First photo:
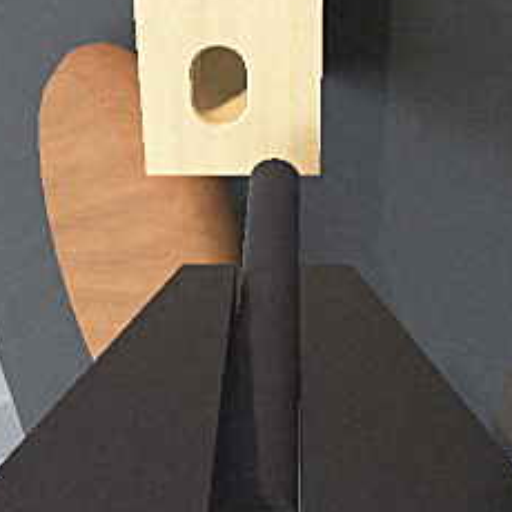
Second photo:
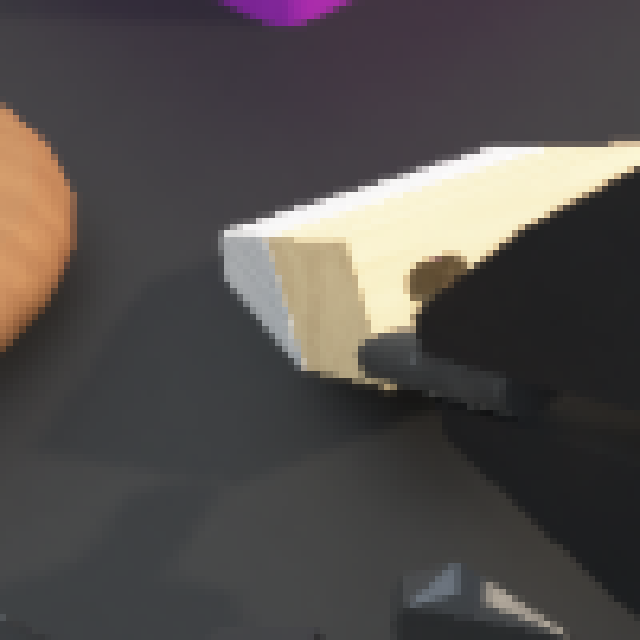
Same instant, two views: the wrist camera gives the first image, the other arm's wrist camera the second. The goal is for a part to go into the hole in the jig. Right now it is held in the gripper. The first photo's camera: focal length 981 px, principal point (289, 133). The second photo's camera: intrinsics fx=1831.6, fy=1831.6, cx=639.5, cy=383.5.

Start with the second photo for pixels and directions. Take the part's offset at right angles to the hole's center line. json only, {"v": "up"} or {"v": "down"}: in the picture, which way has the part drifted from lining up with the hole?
{"v": "down"}
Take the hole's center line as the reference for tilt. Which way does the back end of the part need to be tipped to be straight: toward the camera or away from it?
The back end needs to be tipped away from the camera.
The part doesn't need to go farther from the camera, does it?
Yes, it does.
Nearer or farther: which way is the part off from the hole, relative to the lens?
Nearer
